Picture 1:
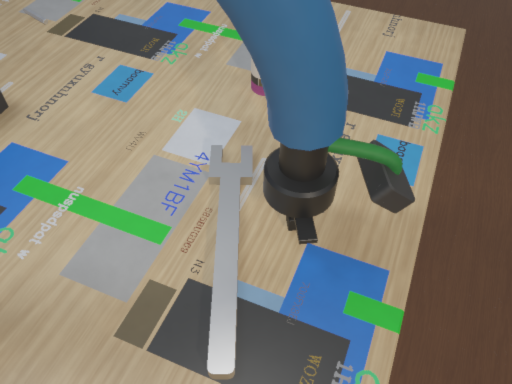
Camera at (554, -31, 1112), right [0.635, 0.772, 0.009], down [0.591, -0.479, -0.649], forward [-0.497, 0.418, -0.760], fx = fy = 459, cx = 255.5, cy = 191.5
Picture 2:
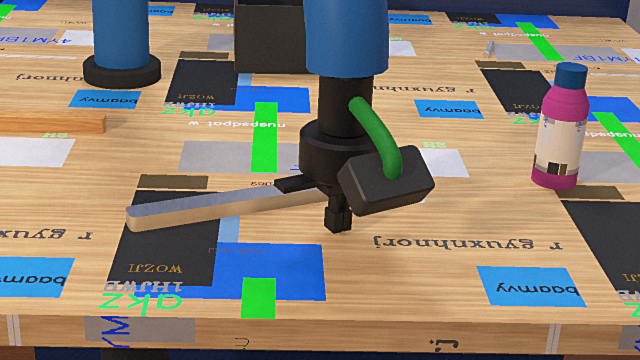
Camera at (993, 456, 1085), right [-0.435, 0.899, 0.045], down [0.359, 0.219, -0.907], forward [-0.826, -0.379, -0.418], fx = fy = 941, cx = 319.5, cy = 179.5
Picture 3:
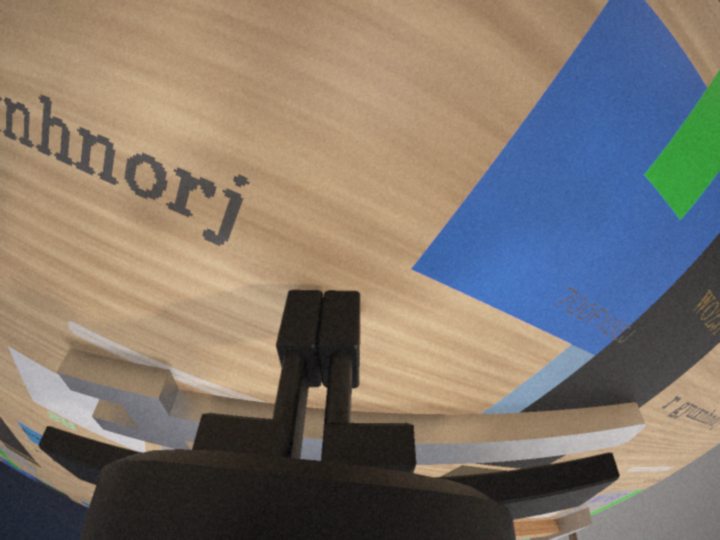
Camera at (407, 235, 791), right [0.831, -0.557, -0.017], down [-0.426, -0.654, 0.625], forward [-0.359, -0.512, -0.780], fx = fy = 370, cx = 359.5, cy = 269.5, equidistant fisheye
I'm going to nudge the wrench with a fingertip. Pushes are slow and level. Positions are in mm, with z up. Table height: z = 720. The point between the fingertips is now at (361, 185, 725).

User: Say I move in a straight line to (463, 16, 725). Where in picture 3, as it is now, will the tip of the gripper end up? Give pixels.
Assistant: (668, 411)

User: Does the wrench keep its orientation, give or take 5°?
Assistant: Yes.

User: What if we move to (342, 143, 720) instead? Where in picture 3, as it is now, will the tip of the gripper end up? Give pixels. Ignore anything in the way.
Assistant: (357, 393)

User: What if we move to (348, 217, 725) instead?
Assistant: (201, 250)
